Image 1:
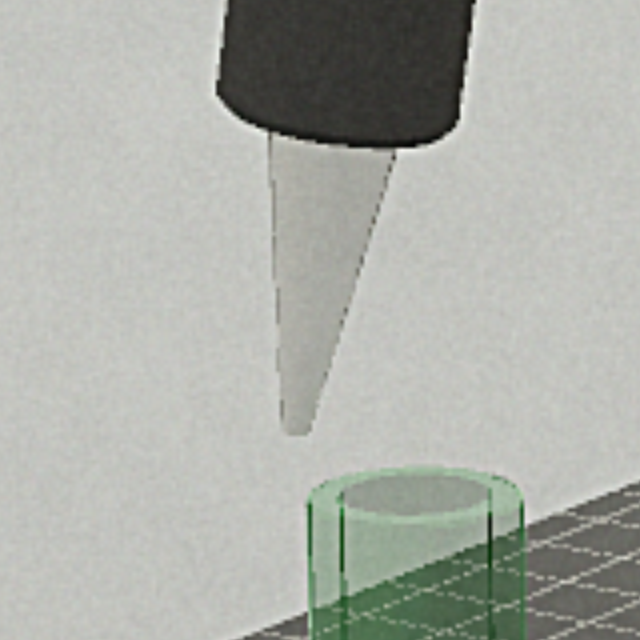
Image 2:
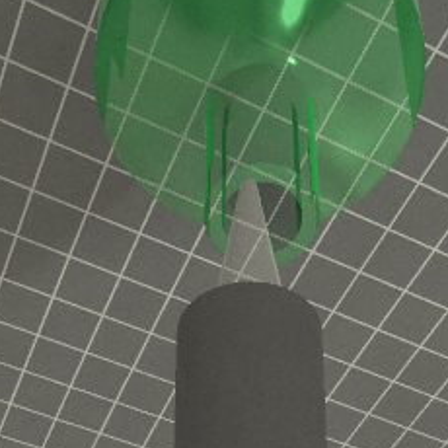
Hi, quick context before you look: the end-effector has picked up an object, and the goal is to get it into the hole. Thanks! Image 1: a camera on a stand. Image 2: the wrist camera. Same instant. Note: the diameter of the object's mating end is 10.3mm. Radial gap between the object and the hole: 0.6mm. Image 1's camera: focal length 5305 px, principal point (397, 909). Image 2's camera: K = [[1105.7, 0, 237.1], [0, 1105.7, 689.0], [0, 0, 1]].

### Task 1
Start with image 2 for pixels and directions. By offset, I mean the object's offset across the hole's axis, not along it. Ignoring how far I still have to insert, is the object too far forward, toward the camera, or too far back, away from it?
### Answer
It's too far forward.
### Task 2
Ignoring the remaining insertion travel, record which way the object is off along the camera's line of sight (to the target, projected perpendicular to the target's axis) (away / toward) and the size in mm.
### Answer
Toward, 8.7 mm
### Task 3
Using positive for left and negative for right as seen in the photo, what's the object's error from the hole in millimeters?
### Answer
+1.8 mm
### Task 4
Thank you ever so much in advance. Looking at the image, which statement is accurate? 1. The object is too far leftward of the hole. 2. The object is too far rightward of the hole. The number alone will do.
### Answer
1
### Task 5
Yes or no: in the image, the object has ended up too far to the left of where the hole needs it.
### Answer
Yes
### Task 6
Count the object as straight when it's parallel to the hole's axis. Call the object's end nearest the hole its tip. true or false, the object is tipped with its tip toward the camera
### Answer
true
